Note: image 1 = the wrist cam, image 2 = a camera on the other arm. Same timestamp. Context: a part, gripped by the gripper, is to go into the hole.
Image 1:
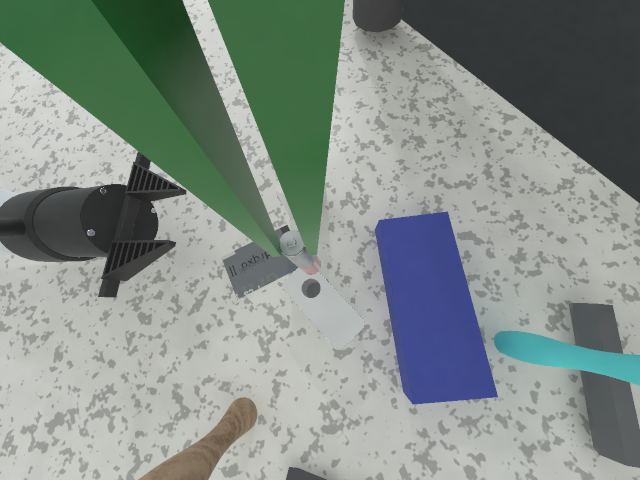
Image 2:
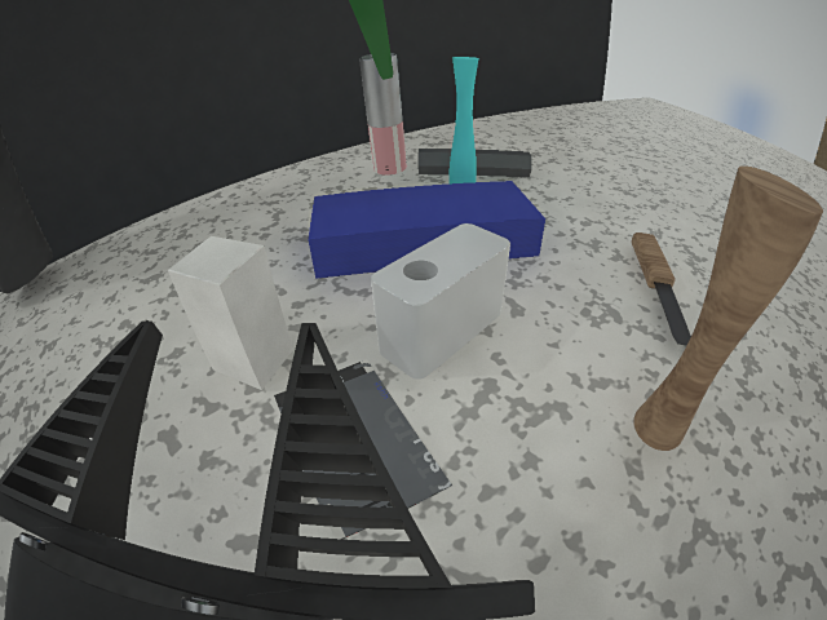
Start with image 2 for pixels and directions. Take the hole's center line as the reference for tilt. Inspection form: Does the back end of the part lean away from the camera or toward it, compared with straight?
The back end leans 5° toward the camera.
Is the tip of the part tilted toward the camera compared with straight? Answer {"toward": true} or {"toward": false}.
{"toward": false}
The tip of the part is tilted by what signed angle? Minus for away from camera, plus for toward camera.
-5°
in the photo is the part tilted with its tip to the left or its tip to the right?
right
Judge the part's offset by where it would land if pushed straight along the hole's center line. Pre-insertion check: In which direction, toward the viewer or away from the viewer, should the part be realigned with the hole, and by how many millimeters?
Toward the viewer, 6 mm
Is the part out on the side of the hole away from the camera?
Yes
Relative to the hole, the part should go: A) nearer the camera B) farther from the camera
A
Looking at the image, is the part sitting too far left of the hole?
Yes
